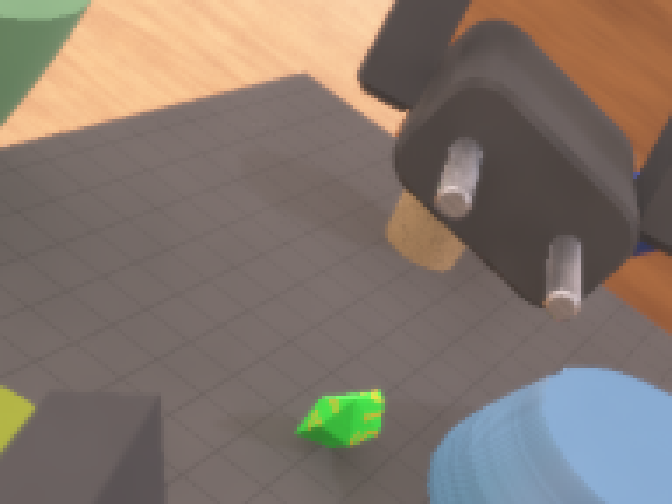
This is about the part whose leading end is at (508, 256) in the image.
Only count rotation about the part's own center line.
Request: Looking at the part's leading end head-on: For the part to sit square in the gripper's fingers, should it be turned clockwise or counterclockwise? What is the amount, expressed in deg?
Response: counterclockwise, 16°
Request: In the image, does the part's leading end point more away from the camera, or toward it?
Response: toward
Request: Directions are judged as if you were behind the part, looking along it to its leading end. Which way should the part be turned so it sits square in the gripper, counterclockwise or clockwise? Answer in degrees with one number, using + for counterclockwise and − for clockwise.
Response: -16
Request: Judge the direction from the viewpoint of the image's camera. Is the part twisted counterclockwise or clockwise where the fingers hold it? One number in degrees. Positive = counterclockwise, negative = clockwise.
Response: -16
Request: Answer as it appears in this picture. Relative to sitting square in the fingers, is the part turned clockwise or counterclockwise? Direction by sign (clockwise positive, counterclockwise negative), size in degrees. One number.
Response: 16
